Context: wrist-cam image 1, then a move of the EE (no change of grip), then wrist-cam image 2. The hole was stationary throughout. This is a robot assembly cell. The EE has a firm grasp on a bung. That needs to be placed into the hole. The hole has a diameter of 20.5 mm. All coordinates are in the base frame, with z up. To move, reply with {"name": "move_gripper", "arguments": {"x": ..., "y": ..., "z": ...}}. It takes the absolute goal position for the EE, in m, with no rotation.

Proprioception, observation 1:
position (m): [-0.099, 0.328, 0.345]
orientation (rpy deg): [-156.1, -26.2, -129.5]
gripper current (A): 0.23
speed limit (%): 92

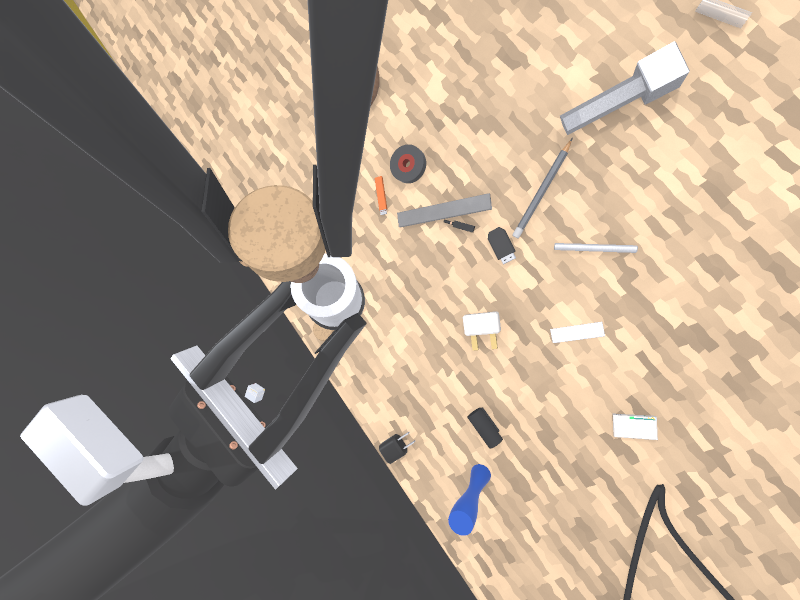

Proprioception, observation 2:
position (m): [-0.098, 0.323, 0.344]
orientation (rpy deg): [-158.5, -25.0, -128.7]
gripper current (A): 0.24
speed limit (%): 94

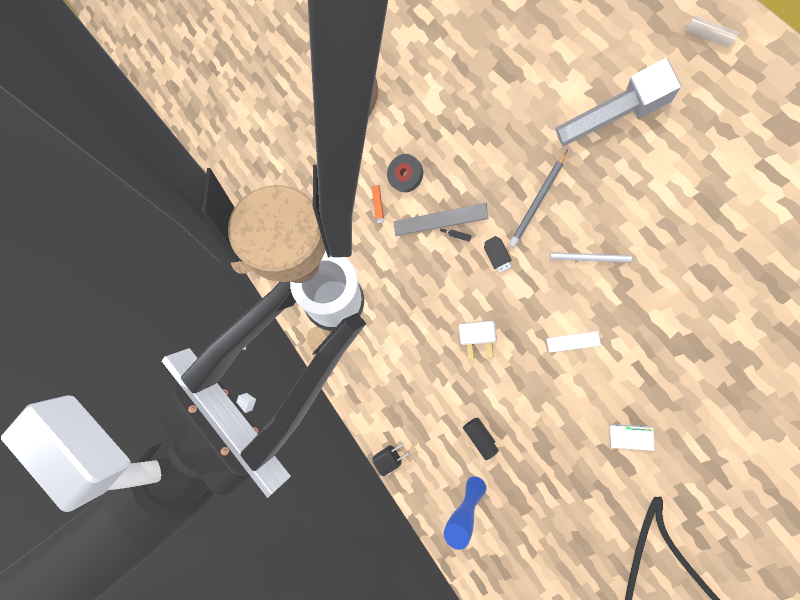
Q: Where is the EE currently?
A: [-0.098, 0.323, 0.344]
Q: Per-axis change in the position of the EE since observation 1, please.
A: [0.001, -0.005, -0.001]
